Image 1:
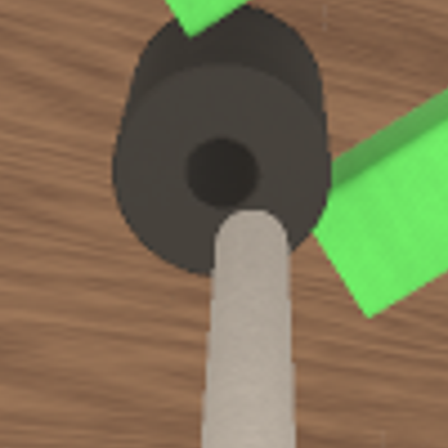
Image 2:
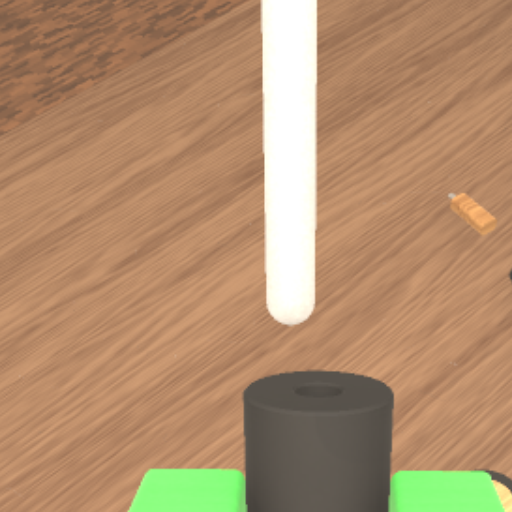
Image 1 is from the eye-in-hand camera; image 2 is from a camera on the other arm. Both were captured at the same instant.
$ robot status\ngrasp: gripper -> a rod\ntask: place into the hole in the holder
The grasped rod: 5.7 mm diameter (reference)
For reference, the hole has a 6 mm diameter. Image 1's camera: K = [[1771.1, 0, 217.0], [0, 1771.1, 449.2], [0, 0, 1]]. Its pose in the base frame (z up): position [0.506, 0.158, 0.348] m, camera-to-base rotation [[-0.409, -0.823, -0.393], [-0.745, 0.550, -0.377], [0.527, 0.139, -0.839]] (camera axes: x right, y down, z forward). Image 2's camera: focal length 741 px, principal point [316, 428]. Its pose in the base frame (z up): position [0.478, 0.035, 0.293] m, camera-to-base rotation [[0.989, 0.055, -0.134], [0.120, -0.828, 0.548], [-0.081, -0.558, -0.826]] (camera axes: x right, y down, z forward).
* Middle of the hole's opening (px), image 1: [221, 175]
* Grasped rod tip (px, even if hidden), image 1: [252, 234]
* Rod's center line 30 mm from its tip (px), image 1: [249, 386]
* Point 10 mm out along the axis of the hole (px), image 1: [218, 213]
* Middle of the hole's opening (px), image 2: [318, 389]
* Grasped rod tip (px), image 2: [290, 324]
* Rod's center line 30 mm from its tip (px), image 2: [289, 41]
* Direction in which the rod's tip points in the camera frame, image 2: [-0.01, 0.94, 0.33]
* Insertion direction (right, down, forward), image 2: [-0.01, 0.94, 0.33]
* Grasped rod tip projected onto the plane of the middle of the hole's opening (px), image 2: [291, 391]
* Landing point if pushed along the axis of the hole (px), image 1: [252, 201]
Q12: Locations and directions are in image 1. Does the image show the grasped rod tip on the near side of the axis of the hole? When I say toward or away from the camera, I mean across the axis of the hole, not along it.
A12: No
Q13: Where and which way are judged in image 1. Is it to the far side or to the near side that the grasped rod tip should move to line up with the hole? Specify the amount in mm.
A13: Near side, 2.2 mm
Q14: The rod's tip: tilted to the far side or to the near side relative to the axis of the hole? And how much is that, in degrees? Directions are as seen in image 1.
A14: 0 degrees
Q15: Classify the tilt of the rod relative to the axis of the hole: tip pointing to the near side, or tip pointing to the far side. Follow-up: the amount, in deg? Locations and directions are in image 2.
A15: 0 degrees
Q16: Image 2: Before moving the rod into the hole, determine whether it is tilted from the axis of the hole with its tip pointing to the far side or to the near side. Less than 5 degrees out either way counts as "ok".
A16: ok
